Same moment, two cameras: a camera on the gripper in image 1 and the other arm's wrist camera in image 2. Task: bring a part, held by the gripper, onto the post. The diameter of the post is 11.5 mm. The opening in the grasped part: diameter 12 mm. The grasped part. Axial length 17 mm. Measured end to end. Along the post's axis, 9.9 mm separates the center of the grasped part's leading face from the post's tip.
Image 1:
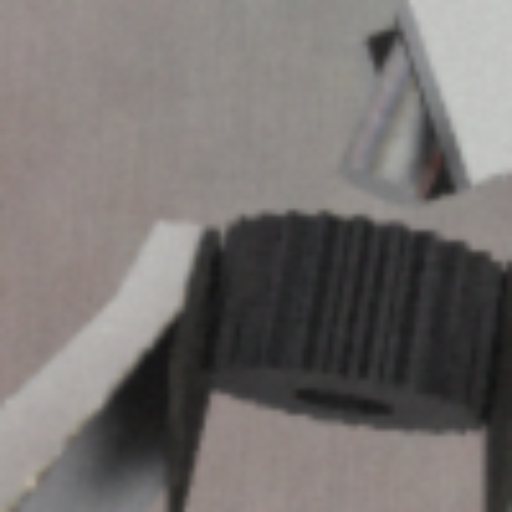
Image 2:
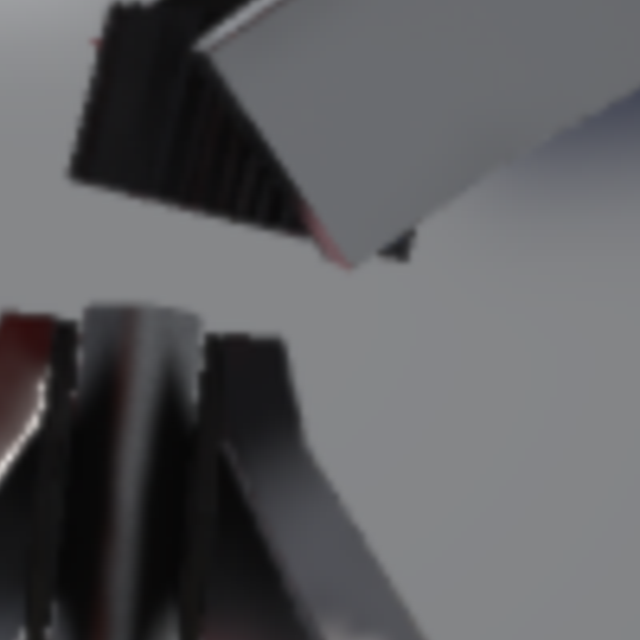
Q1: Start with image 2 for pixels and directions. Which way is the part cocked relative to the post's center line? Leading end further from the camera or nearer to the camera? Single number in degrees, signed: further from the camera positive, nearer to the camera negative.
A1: 12
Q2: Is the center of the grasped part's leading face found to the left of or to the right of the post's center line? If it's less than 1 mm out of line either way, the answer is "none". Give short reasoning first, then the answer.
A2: Leading end at (236, 221), post at (143, 315)
Gap along the axis ≈ 9.9 mm
Pushed straight on, it lands at (227, 321)
Its miss has a component of 83.9 px to the right
Scale that way ≈ 10.45 px/mm
Offset = 83.9 / 10.45 = 8.0 mm
Answer: right
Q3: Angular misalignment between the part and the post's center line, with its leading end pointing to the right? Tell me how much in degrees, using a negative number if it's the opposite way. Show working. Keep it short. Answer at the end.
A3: Leading end at (236, 221)
10 mm back along its center line: (261, 120)
If it were straight, that would be at (245, 121)
The difference has a component of 15.0 px to the right
At about 10.29 px/mm, that's 15.0 / 10.29 = 1.5 mm
Its rear end leans asin(1.5 / 10) = 9° that way, so its leading end points to the left
Answer: -9
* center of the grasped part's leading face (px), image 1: (367, 257)
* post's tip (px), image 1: (378, 187)
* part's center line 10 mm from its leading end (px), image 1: (353, 340)
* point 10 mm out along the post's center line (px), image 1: (346, 260)
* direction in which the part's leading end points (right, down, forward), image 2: [-0.24, 0.97, 0.01]
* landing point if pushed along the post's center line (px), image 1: (401, 182)
